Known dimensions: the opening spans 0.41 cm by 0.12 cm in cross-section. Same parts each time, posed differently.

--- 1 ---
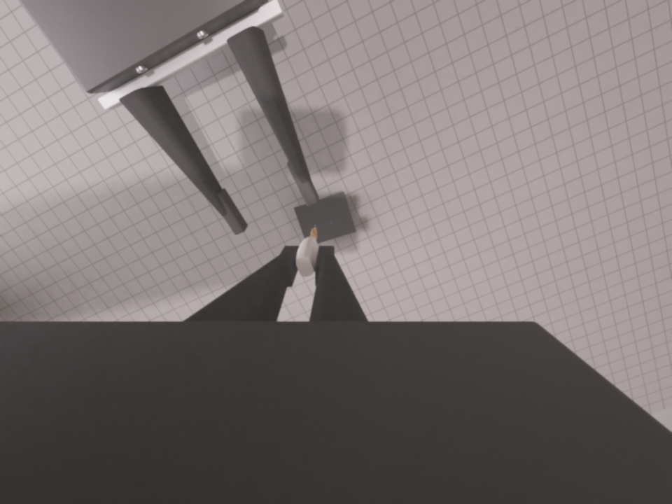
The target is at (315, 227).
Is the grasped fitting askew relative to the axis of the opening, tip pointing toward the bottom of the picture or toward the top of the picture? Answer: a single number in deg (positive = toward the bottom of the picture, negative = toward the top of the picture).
0.0
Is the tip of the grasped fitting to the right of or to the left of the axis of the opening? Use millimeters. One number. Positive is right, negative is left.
2
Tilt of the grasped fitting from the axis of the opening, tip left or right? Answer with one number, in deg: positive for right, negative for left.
0.0
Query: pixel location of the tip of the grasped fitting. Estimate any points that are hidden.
(315, 230)
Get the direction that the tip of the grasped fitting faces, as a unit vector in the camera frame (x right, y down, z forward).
[0.00, -0.29, 0.96]

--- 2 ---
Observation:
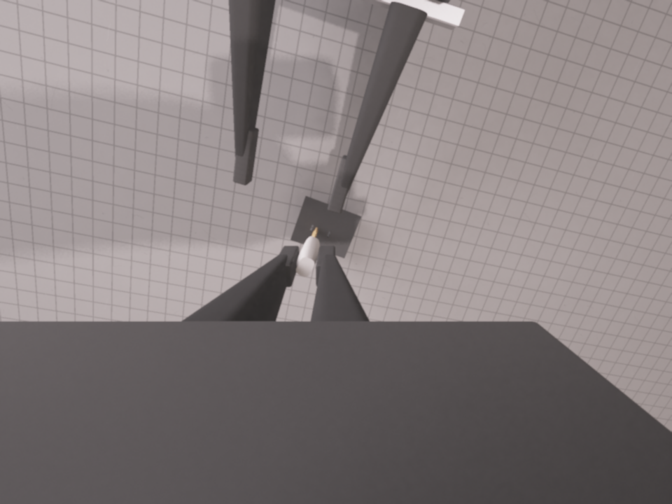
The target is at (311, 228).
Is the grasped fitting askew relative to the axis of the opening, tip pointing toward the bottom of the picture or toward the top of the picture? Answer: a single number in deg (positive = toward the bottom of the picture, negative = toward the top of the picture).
1.4
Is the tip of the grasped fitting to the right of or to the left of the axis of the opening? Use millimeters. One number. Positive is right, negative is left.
2
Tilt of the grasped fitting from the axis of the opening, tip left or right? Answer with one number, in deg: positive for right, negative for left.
3.4
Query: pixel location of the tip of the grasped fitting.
(315, 230)
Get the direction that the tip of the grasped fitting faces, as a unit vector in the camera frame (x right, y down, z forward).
[0.00, -0.29, 0.96]

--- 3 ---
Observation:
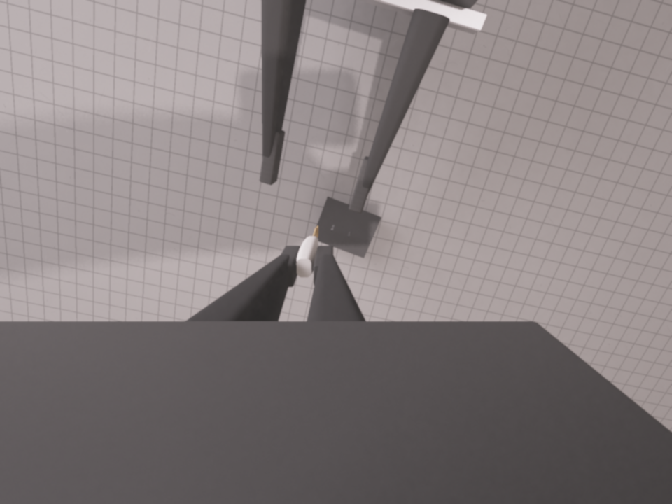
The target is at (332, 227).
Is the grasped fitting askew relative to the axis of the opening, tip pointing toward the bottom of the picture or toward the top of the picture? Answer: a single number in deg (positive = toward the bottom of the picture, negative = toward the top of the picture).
-1.0
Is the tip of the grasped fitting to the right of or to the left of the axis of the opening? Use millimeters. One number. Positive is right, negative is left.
-9
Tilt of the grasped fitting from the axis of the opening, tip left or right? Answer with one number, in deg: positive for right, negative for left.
1.2
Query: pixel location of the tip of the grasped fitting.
(317, 228)
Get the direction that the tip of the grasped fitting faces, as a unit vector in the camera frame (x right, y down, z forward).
[0.03, -0.31, 0.95]

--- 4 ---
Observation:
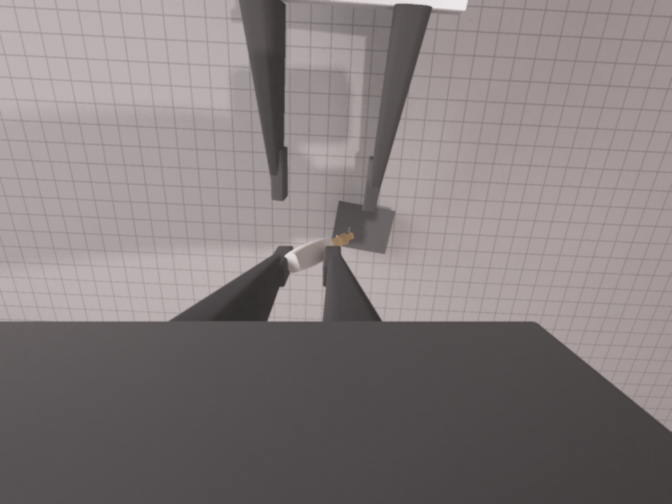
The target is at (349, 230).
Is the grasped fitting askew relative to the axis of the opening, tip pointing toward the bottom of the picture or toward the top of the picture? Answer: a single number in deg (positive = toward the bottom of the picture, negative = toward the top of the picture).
4.1
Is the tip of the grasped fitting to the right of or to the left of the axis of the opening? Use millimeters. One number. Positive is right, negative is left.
2
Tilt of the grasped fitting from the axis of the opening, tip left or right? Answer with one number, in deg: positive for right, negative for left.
24.1
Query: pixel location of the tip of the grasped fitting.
(352, 235)
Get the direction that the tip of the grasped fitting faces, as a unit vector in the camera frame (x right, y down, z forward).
[0.41, -0.22, 0.89]

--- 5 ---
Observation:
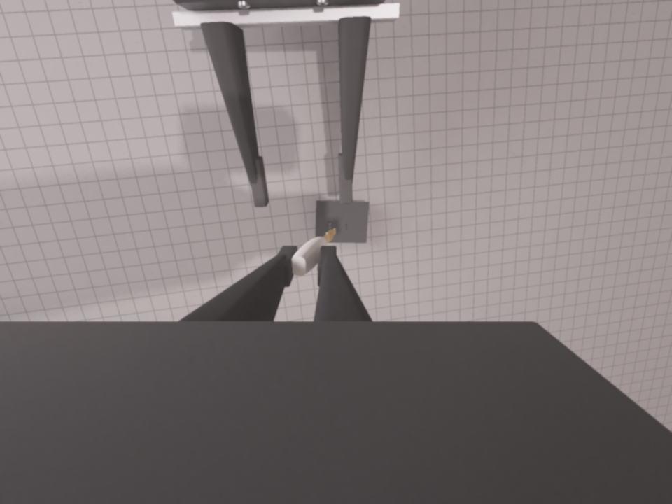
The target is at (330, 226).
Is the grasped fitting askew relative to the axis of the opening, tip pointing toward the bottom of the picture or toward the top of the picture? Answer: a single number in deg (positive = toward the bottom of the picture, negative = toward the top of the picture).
-1.6
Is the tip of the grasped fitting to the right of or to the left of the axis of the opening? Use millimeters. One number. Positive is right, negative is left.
1
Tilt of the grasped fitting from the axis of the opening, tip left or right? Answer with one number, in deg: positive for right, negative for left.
19.3
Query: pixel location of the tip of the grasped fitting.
(335, 230)
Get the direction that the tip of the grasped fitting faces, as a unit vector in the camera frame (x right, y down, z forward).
[0.22, -0.28, 0.94]
